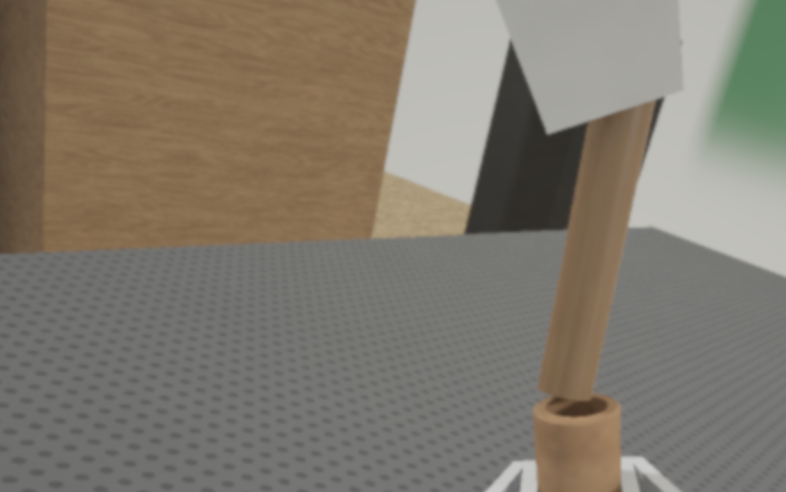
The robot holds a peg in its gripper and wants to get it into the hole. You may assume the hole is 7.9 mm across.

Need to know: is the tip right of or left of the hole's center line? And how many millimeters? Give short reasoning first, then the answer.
Tip at (564,393), hole at (576,405)
Gap along the axis ≈ 1.1 mm
Pushed straight in, it lands at (564,401)
Its miss has a component of 11.9 px left
Scale that way ≈ 7.92 px/mm
Offset = 11.9 / 7.92 = 1.5 mm
Answer: 1.5 mm left

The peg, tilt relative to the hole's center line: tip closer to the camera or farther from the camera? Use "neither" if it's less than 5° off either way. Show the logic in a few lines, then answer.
If it were straight, the peg would be seen about 71° from end-on
It's seen about 80° from end-on
Its back end leans 80 - 71 = 9° farther from the camera, so its tip points closer to the camera
Answer: Closer

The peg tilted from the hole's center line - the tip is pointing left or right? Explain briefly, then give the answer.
Tip at (564,393)
30 mm back along its center line: (615,140)
If it were straight, that would be at (555,135)
The difference has a component of 61.3 px right
At about 8.85 px/mm, that's 61.3 / 8.85 = 6.9 mm
Its back end leans asin(6.9 / 30) = 13° that way, so its tip points left
Answer: Left
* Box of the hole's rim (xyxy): [545, 395, 608, 417]
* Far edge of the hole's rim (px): (576,395)
